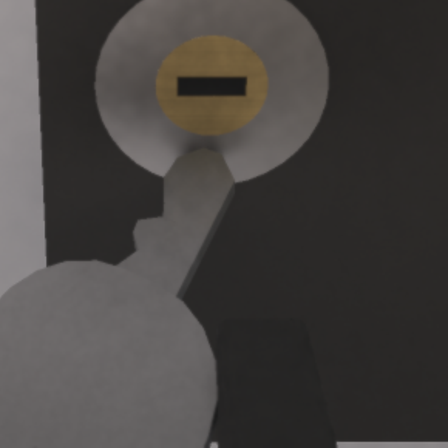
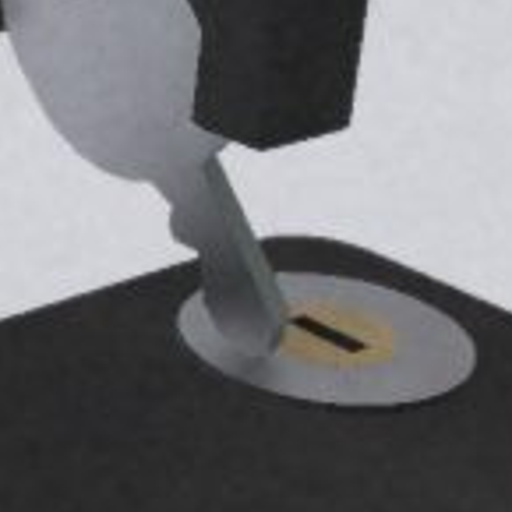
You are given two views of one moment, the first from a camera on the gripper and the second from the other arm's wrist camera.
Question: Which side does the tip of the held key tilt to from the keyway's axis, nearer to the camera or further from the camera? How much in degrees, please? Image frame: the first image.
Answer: 11° nearer

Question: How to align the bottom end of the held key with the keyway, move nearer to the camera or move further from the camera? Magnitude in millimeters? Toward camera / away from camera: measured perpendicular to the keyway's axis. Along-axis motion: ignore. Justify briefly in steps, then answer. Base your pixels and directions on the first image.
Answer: The first image: tip at (212, 157), keyway at (211, 86)
The second image: tip at (266, 350), keyway at (327, 334)
Let g be the gap along the axis, d the offset away from the first image's camera, and s the offset to the right in the first image
s ≈ -1.4 mm
In the first image it looks 9.1 mm out along the axis: 0.52 g + 0.86 d + 0.01 s = 9.1
In the second image it looks -2.4 mm out along the axis: 0.91 g - 0.37 d - 0.19 s = -2.4
Solving: g = 1.1 mm, d = 9.9 mm
=> 9.9 mm nearer
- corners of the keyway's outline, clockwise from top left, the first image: (177, 76), (247, 76), (246, 96), (176, 96)
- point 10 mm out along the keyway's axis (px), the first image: (219, 130)
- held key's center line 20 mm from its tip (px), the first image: (142, 285)
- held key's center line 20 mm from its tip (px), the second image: (180, 169)
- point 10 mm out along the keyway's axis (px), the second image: (340, 244)
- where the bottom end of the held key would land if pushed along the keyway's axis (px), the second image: (265, 360)
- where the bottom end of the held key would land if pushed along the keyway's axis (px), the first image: (212, 152)
